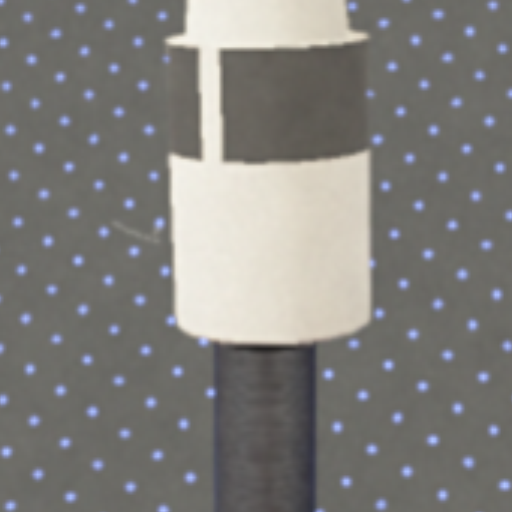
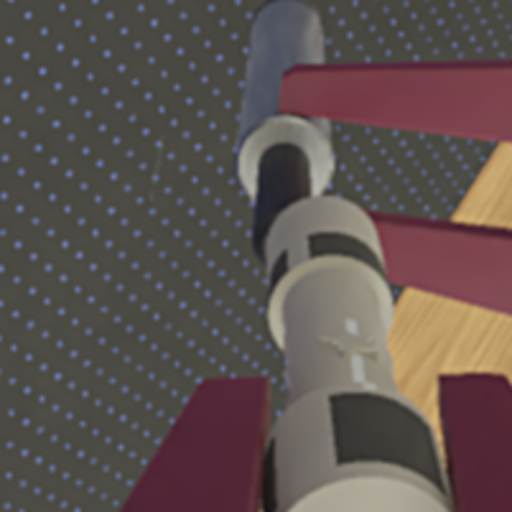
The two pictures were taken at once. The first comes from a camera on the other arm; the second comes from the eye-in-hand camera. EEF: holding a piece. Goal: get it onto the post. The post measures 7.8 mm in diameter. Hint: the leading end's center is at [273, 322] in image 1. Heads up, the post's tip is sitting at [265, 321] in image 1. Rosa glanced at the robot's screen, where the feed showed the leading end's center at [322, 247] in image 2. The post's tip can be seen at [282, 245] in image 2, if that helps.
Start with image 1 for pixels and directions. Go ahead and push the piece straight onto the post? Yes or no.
No. Tilt the piece's rear end 2° to the far side, pivoting on its leading end. Shift the piece 0.6 mm left and 4.9 mm to the far side. Then push it straight on.
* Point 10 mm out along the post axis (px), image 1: [265, 187]
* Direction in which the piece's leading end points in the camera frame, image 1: [0.02, 0.95, 0.33]
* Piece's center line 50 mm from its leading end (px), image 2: [349, 446]
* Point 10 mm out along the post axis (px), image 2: [281, 274]
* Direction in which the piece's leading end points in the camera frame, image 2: [-0.07, -0.30, 0.95]
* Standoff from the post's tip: 0.9 mm
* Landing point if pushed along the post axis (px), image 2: [322, 245]
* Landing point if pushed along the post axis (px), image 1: [273, 334]

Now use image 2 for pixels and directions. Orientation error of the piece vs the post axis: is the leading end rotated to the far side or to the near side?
Near side

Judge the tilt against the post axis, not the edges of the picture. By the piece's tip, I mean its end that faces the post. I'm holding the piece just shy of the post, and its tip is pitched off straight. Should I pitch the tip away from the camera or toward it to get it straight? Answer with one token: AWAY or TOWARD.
AWAY
